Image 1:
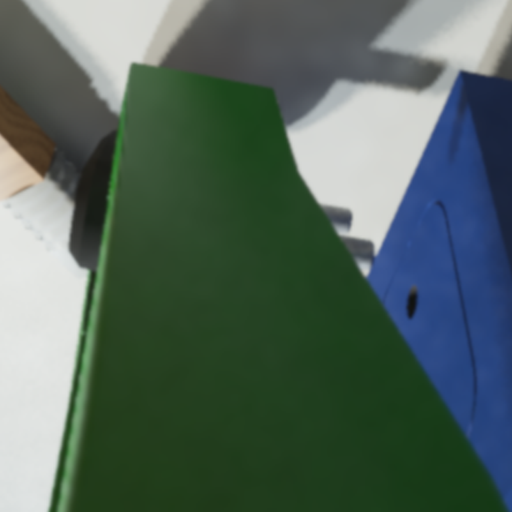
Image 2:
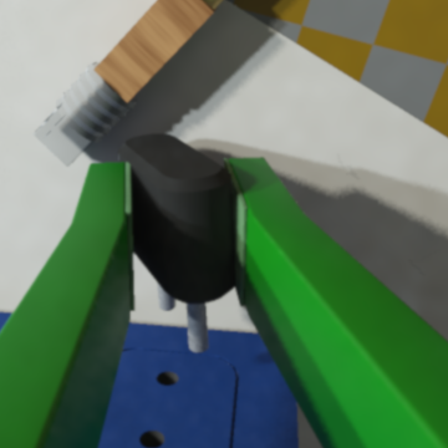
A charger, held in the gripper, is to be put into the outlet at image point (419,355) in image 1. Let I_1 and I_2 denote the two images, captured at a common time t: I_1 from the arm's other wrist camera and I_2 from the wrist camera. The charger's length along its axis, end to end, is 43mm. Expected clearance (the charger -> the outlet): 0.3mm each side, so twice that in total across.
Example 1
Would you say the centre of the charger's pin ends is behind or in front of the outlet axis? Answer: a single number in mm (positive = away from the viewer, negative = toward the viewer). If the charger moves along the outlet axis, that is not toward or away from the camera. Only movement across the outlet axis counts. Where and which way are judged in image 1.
10.6
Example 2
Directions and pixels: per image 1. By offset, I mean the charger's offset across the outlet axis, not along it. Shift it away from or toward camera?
Toward
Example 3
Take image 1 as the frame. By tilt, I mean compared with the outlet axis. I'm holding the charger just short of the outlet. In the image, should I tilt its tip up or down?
Down
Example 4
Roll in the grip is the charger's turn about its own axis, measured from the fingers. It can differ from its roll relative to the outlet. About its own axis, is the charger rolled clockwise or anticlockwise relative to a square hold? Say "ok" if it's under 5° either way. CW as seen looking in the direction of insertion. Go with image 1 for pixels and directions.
Anticlockwise
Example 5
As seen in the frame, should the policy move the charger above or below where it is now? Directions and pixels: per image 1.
Below
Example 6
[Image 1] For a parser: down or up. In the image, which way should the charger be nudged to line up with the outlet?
down
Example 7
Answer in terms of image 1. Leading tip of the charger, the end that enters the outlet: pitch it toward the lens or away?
Away
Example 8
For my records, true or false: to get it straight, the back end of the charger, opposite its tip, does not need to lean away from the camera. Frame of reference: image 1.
True
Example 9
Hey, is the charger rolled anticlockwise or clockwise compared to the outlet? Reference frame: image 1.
Anticlockwise
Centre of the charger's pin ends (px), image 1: (360, 237)
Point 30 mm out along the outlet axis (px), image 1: (210, 313)
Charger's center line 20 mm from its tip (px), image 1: (233, 215)
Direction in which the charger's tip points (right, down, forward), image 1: [0.99, 0.17, -0.01]
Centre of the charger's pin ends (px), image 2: (182, 326)
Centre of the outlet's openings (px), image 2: (160, 406)
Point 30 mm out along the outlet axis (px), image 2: (155, 281)
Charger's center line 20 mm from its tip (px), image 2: (176, 249)
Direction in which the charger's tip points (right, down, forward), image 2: [0.08, 0.96, 0.26]
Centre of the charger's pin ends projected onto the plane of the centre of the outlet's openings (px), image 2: (183, 356)
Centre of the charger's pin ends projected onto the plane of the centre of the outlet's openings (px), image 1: (411, 247)
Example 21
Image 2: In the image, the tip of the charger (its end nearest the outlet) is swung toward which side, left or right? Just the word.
right
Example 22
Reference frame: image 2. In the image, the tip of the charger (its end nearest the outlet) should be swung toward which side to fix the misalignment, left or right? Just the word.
left
